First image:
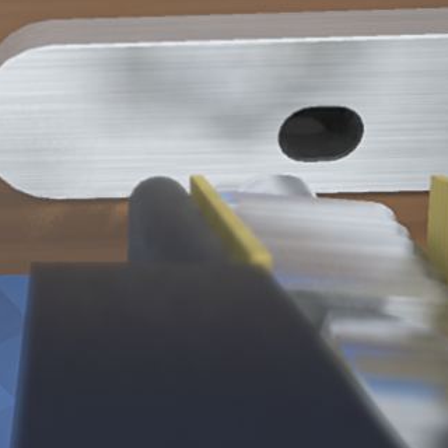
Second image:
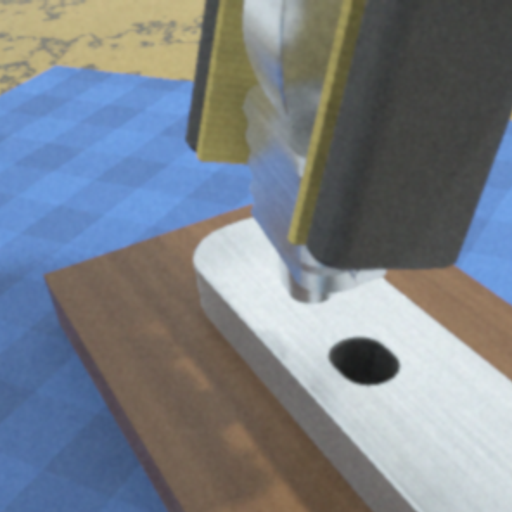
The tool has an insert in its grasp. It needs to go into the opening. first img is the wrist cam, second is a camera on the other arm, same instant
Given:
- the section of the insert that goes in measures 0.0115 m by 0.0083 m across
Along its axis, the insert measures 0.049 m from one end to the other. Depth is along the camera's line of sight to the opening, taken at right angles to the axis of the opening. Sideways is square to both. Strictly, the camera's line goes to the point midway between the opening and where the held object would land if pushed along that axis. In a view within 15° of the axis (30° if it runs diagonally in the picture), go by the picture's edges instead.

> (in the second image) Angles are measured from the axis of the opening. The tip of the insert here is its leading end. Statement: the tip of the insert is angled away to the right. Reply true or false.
false
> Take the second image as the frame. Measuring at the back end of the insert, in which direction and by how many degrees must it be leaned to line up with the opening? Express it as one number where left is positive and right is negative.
+2.3°
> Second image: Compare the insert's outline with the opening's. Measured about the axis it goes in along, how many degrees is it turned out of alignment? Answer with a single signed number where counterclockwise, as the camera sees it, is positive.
-8.4 degrees
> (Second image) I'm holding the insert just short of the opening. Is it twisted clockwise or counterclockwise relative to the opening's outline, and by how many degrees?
Clockwise, 8.4 degrees.
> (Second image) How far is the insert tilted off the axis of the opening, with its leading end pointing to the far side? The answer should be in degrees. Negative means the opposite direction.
+1.7
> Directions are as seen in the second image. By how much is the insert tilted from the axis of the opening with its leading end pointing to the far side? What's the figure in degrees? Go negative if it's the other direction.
+1.7
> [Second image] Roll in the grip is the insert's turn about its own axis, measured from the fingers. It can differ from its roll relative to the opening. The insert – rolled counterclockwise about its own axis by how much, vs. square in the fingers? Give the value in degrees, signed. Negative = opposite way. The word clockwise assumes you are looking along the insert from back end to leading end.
-7.1
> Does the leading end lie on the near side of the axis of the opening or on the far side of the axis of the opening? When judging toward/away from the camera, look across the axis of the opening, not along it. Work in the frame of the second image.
far side
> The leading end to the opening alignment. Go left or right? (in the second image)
right
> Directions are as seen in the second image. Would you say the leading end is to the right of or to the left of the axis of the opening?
left
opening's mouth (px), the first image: (320, 134)
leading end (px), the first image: (272, 197)
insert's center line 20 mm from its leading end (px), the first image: (322, 284)
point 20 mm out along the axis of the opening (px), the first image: (368, 206)
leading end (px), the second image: (308, 284)
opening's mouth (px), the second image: (363, 360)
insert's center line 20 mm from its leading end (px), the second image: (306, 171)
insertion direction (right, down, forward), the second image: [0.08, 0.72, 0.69]
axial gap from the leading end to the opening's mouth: 1.12 cm
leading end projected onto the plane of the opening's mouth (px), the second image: (311, 338)
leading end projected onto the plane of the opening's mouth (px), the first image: (254, 158)
